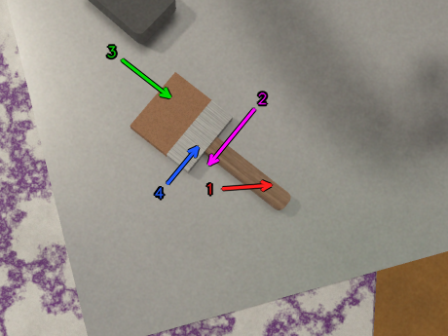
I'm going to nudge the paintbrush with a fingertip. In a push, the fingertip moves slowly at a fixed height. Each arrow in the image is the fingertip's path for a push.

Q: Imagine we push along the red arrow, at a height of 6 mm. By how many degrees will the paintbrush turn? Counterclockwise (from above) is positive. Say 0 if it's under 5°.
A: 14
